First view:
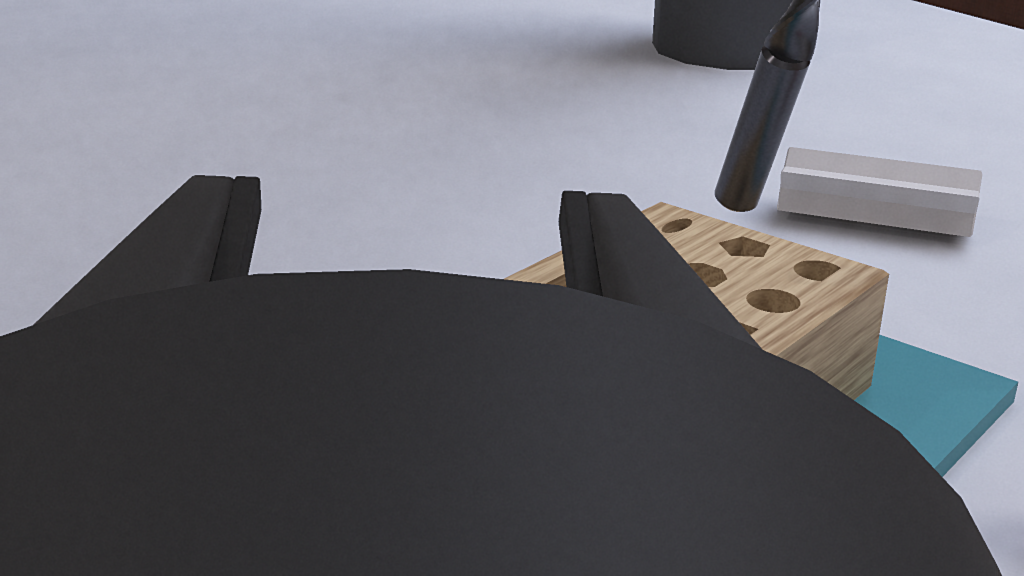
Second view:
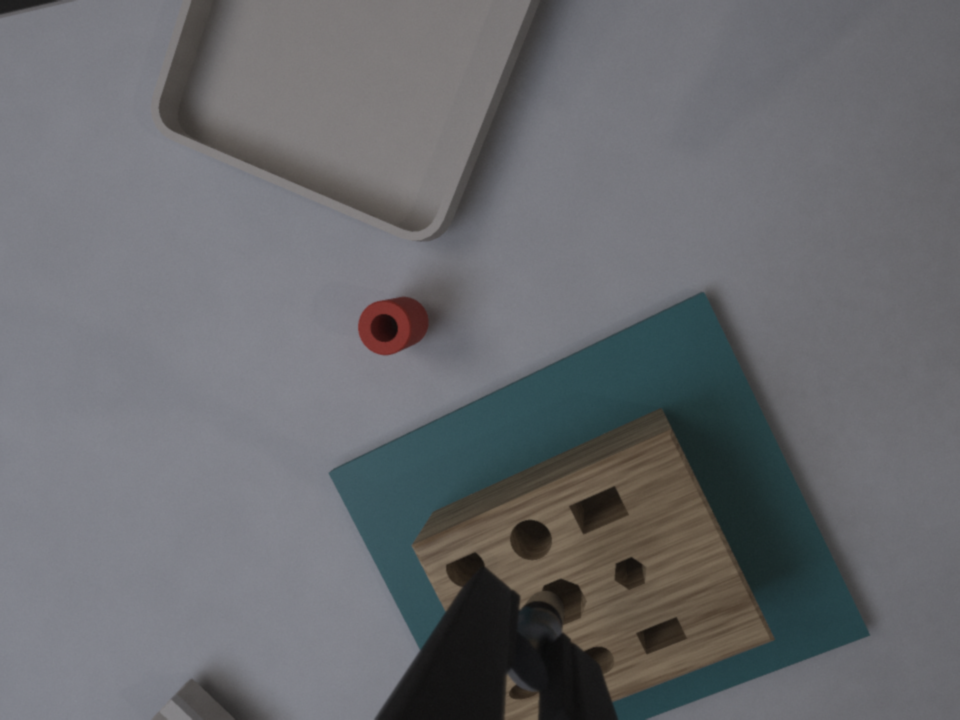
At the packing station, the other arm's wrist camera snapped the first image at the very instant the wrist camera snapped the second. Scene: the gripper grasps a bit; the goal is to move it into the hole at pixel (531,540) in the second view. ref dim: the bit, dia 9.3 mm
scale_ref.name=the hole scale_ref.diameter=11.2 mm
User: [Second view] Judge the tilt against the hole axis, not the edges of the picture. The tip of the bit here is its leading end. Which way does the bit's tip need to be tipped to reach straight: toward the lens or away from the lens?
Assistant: Toward the lens, by 21°.
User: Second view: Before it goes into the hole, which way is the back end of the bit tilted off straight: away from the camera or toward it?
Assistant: The back end is tilted 21° toward the camera.
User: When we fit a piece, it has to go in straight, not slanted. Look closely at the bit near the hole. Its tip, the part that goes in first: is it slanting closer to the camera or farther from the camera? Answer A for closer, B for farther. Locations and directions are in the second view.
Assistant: B
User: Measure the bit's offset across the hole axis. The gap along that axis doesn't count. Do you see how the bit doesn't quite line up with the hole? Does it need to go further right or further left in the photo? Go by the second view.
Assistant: It needs to go further left.
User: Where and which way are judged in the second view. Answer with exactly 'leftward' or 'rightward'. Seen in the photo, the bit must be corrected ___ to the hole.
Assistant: leftward
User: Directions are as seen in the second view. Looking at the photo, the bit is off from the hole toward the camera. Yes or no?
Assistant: No
